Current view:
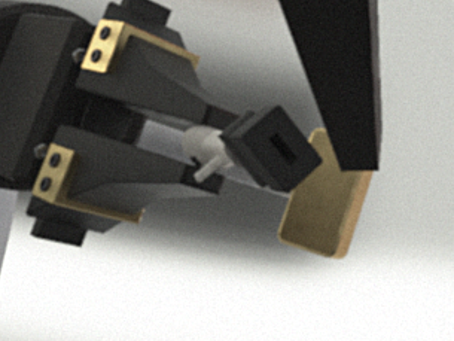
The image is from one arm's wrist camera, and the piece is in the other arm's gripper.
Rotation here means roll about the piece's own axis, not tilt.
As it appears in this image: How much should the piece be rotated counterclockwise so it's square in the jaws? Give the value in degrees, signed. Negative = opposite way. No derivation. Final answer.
31

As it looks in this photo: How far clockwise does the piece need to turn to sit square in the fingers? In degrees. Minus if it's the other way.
-31

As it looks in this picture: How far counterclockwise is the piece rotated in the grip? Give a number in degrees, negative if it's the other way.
-31
